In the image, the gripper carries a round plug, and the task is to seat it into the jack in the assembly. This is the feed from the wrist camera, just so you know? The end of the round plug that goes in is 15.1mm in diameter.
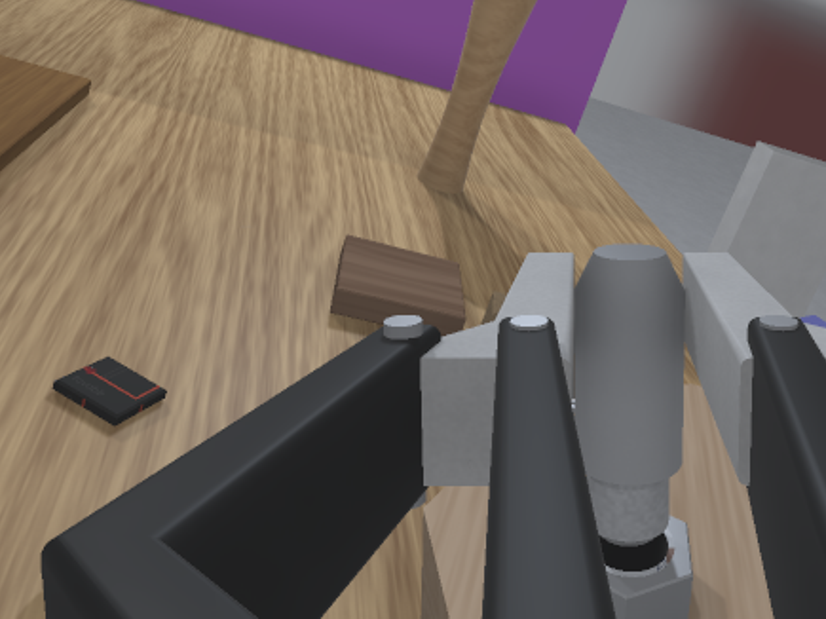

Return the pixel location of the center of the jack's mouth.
(626, 541)
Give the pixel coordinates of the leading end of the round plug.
(627, 529)
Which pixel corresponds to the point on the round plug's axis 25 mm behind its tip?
(628, 399)
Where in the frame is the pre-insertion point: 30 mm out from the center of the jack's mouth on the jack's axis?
(640, 396)
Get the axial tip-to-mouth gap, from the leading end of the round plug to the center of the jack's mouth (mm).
2.5
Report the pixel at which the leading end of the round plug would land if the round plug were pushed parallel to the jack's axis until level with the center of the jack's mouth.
(626, 540)
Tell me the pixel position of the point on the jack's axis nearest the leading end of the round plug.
(627, 529)
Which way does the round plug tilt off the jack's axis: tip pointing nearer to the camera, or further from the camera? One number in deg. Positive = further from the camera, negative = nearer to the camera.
-7.2
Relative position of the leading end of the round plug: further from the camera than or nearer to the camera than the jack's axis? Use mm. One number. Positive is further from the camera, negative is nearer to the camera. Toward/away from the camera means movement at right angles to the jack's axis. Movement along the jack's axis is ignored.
0.1
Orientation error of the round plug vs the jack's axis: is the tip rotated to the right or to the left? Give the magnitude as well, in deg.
4.7 degrees right
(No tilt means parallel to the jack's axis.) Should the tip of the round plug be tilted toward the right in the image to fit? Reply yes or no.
no
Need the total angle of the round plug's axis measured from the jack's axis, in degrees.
8.6
